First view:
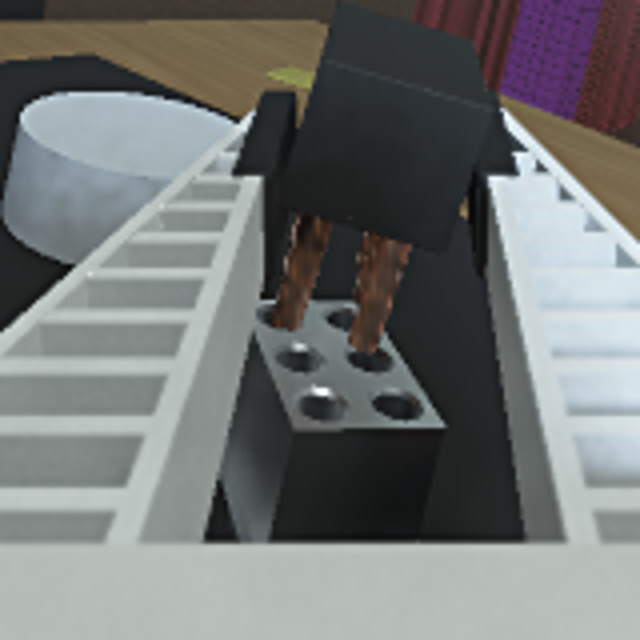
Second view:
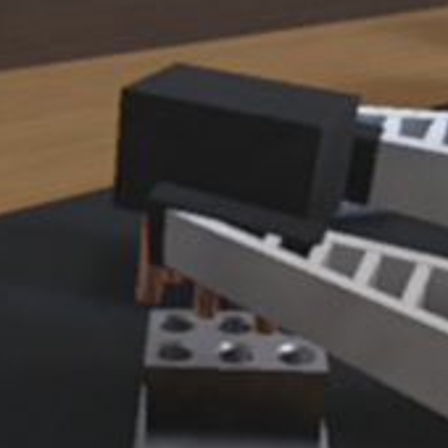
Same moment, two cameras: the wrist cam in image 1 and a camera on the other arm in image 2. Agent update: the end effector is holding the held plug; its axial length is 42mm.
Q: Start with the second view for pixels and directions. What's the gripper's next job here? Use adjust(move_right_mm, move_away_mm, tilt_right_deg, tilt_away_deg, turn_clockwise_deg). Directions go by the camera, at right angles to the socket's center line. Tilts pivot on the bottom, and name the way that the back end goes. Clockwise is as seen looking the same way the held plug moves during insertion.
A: adjust(4.2, 1.7, -5, -2, -21)
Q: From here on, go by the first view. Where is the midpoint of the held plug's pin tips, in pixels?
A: [330, 291]
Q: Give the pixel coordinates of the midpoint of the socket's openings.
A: [334, 357]
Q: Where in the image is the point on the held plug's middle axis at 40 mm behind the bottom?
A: [402, 62]
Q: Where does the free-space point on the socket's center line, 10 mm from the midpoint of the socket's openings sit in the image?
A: [349, 298]
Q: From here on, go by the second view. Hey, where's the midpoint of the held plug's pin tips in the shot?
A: [216, 302]
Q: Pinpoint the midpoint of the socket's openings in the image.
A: [235, 338]
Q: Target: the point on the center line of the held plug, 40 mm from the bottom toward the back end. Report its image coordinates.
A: [241, 104]
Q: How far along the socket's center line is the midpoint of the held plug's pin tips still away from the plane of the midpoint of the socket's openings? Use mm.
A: 9 mm
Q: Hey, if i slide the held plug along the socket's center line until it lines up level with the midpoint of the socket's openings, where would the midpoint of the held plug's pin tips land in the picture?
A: [214, 341]
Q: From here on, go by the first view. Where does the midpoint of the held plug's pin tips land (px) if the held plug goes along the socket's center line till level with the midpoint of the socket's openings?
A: [318, 343]
